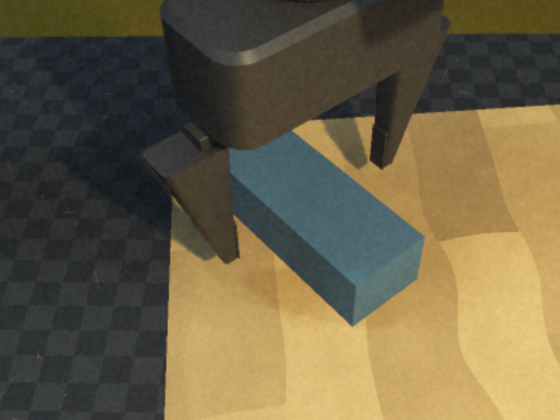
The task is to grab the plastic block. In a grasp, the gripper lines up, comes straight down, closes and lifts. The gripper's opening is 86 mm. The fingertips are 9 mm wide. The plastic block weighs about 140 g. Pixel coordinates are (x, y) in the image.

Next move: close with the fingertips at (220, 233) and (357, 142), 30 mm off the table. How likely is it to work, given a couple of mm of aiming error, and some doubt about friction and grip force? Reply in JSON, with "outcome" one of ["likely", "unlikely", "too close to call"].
{"outcome": "too close to call"}
